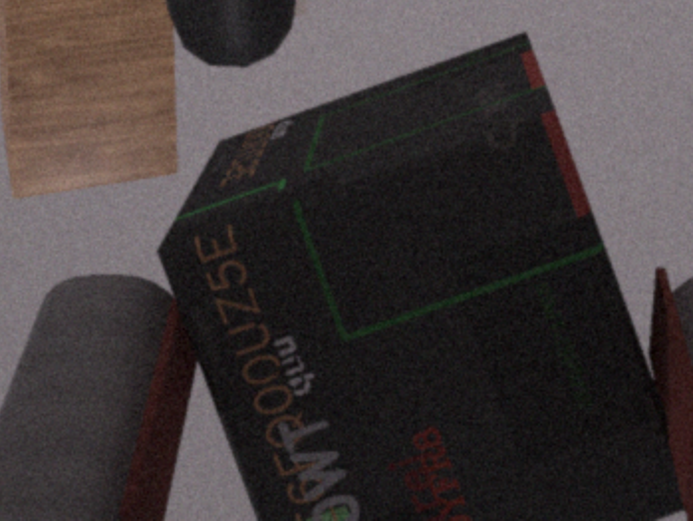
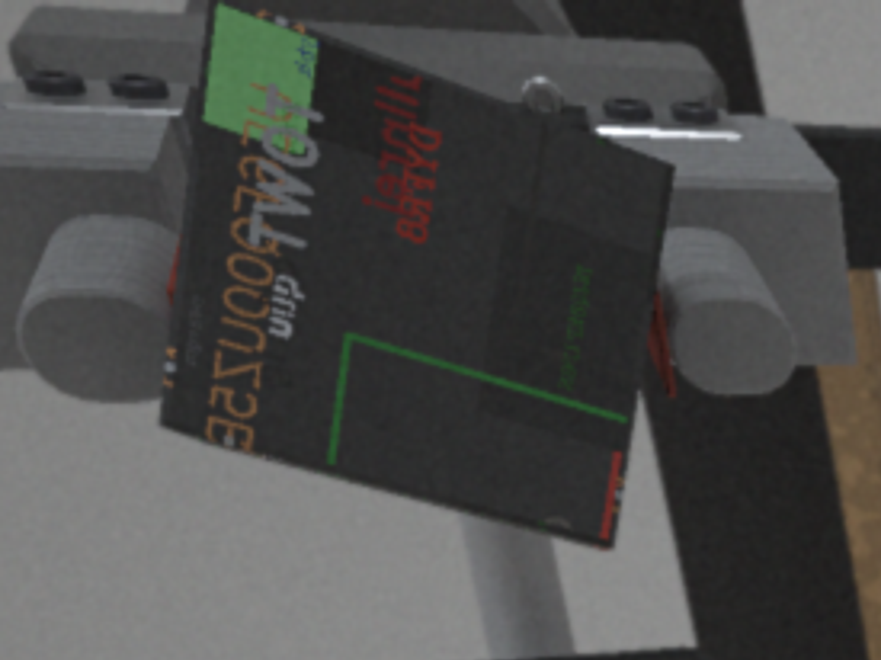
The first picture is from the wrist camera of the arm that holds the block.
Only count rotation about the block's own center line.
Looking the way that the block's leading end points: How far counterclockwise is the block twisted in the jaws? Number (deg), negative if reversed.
19
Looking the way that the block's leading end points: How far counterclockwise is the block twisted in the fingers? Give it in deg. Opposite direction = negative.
19
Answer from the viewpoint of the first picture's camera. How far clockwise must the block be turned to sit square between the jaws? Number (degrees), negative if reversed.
19
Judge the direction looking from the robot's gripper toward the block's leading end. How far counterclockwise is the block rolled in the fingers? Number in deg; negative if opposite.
19
